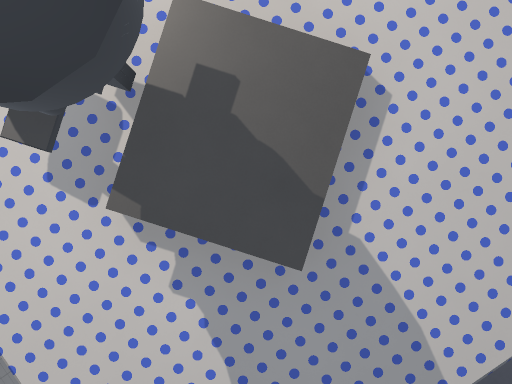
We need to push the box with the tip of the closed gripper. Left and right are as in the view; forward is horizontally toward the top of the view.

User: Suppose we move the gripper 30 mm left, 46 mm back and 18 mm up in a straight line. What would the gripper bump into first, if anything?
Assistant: Nothing
